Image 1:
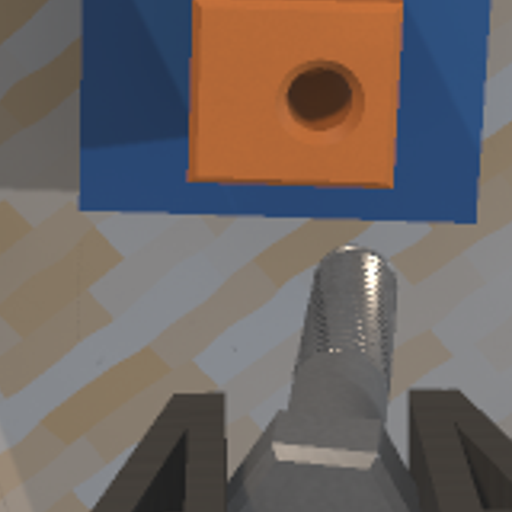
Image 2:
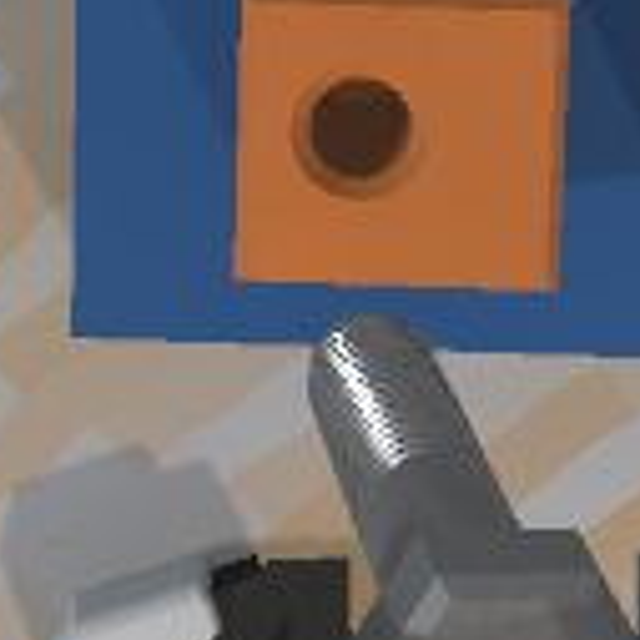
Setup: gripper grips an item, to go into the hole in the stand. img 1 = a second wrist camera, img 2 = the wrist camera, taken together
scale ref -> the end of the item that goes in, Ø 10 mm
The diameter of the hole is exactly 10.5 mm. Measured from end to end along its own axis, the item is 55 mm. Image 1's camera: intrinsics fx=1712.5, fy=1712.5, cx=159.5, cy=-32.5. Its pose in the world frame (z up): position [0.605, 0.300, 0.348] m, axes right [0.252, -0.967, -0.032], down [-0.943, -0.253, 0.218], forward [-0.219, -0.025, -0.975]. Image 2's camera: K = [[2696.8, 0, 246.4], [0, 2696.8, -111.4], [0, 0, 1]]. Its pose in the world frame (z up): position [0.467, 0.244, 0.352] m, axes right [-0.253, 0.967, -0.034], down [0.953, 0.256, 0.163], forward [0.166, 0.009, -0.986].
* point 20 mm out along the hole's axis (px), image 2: (362, 186)
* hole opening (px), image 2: (360, 132)
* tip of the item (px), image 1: (355, 283)
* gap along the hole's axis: 71.3 mm
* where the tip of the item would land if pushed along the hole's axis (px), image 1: (319, 103)
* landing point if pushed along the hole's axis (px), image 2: (361, 131)
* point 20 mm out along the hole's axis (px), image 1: (328, 143)
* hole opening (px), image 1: (320, 102)
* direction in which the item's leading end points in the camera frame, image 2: [-0.10, -0.16, 0.98]
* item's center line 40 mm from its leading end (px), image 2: (467, 599)
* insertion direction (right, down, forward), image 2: [0.03, -0.16, 0.99]
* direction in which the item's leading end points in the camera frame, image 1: [0.17, -0.22, 0.96]
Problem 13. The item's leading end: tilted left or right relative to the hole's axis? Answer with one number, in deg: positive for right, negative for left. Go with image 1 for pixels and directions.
8
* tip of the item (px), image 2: (369, 373)
